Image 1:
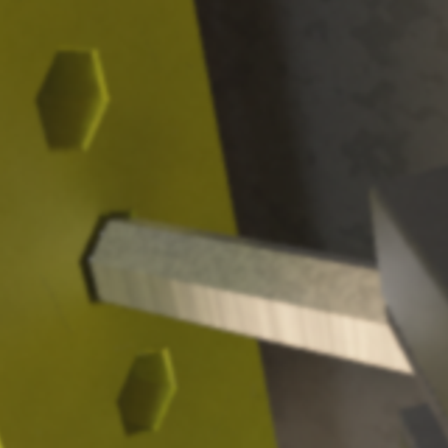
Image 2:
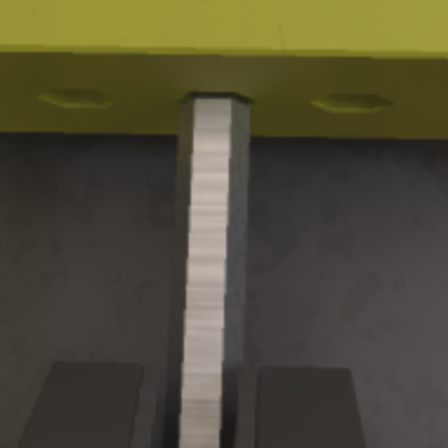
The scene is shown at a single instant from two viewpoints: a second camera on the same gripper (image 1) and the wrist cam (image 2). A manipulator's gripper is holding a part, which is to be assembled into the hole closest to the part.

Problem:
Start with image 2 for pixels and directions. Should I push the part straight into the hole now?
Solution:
Yes. It's lined up and straight, so guide it straight in.
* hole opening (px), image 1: (112, 257)
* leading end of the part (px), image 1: (114, 258)
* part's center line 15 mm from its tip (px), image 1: (320, 300)
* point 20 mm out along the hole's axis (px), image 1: (398, 316)
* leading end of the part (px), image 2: (215, 102)
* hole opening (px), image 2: (215, 100)
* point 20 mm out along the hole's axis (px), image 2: (206, 346)
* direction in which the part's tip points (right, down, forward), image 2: [0.03, -0.93, 0.36]
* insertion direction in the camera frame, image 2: [0.02, -0.93, 0.36]
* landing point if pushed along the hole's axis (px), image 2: (215, 100)
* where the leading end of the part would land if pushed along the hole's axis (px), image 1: (112, 257)

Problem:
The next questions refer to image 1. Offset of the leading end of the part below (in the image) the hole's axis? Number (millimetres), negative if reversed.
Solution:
0.0
